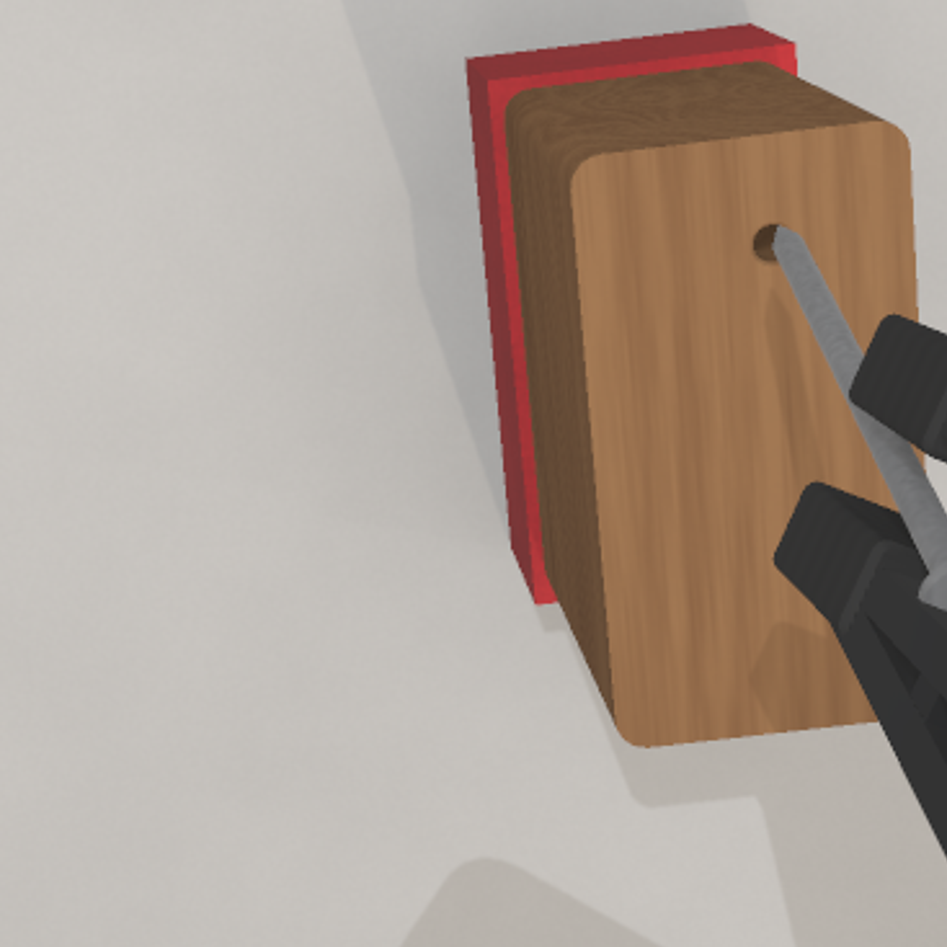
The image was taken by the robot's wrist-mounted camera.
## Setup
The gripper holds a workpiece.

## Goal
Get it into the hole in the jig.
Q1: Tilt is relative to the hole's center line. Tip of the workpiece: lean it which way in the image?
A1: Left

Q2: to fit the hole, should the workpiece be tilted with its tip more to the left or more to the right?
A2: left

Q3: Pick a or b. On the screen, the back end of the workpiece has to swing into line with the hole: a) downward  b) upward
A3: b

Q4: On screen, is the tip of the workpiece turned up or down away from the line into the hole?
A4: up

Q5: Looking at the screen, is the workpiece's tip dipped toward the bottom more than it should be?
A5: No

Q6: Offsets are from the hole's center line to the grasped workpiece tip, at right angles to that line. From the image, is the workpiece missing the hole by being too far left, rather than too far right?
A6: Yes

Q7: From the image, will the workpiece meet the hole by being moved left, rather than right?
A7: No

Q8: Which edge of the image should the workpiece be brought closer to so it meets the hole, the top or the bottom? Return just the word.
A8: bottom

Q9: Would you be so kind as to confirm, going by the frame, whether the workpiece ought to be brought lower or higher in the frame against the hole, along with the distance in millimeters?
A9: Lower, 5 mm
